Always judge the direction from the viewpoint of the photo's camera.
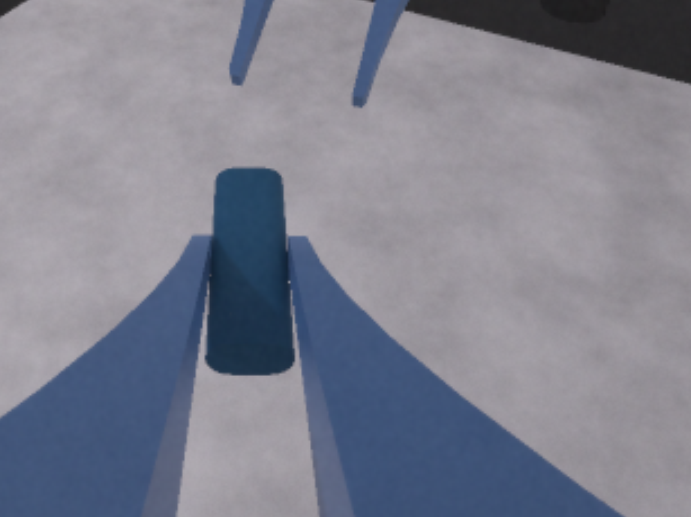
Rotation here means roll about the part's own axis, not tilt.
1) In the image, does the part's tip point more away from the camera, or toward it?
away
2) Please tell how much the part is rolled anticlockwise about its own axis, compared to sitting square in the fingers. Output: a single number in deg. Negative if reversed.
0
